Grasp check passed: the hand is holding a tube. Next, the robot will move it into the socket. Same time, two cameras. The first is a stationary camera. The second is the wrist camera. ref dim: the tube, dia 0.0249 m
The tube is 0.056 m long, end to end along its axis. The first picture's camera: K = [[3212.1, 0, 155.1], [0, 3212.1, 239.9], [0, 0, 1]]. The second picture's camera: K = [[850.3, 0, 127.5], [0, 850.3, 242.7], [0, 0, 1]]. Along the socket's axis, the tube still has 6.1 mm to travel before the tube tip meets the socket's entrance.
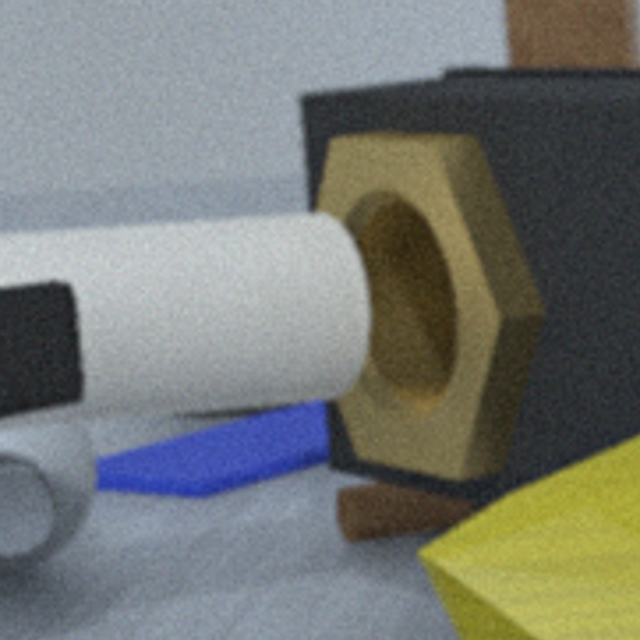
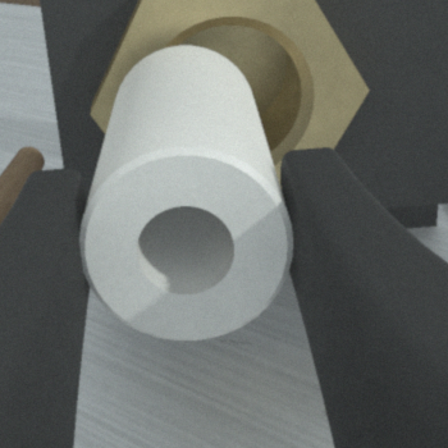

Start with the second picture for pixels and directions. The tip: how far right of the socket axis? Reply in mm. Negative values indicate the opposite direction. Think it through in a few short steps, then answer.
Tip at (184, 116), socket at (228, 102)
Gap along the axis ≈ 6.1 mm
Pushed straight in, it lands at (183, 105)
Its miss has a component of 44.9 px left
Scale that way ≈ 5.52 px/mm
Offset = 44.9 / 5.52 = 8.1 mm
So: -8.1

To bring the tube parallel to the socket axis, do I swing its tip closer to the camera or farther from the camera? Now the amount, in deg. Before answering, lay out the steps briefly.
If it were straight, the tube would be seen about 19° from end-on
It's seen about 16° from end-on
Its back end leans 19 - 16 = 3° closer to the camera, so its tip points farther from the camera
So: 3 degrees closer

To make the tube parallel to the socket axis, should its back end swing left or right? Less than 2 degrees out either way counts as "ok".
ok
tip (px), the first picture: (322, 305)
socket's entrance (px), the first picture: (394, 305)
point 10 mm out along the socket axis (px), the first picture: (329, 315)
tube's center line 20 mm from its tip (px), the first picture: (189, 317)
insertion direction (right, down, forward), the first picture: [0.88, -0.12, 0.45]
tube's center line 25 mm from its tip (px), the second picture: (184, 162)
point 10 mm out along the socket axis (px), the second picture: (232, 120)
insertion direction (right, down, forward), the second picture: [0.03, -0.46, 0.89]
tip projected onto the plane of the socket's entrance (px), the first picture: (362, 299)

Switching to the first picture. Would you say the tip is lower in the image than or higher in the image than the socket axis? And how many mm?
1.4 mm higher

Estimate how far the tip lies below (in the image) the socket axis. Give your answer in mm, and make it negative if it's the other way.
-1.4

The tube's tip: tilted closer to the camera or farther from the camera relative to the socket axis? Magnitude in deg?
1 degree closer

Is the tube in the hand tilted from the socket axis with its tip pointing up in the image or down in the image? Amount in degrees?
4 degrees down
